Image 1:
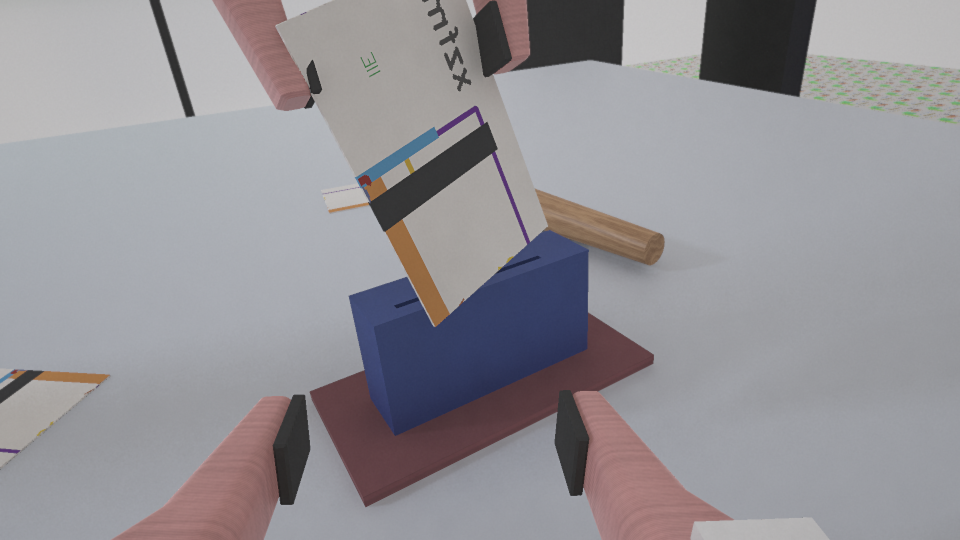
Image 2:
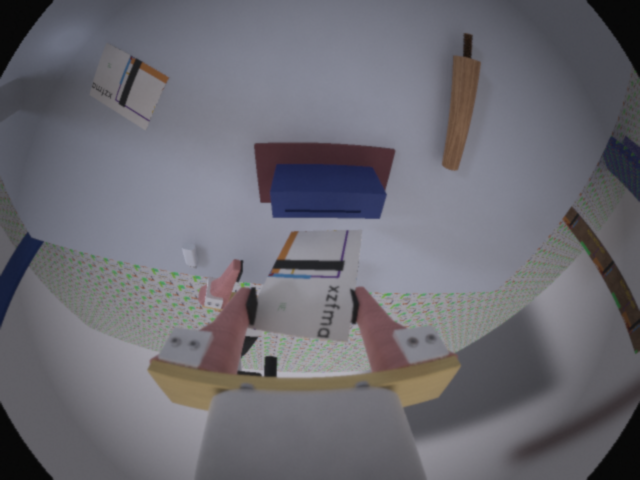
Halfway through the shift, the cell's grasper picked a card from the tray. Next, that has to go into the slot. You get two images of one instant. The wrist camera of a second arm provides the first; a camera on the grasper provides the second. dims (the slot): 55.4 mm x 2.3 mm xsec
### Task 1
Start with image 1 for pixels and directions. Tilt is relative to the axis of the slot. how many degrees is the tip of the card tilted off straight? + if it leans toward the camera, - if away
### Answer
-2°
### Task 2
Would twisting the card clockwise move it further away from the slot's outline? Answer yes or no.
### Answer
No
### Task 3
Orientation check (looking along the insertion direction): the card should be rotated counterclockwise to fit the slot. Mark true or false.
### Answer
False
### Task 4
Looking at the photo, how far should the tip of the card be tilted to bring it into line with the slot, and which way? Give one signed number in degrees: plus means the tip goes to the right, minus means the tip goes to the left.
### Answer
-17°
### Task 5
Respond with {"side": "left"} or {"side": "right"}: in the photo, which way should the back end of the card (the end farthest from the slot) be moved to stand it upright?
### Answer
{"side": "right"}
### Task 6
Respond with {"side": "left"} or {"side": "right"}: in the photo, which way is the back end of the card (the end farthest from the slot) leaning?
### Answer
{"side": "left"}
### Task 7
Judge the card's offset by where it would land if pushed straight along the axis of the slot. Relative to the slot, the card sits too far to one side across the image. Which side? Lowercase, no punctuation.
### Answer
right
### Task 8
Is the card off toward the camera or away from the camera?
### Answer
toward the camera
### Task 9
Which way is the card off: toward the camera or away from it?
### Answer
Toward the camera, 10.1 mm.
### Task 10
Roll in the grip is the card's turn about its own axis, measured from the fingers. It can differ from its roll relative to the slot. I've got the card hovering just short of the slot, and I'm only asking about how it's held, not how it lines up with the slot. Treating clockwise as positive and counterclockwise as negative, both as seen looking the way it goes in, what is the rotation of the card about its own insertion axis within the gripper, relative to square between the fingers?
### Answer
-13°
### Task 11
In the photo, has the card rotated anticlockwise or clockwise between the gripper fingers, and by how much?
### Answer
It has rotated 13° anticlockwise between the fingers.
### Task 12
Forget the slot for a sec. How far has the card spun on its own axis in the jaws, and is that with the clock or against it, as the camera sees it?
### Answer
13 degrees against the clock
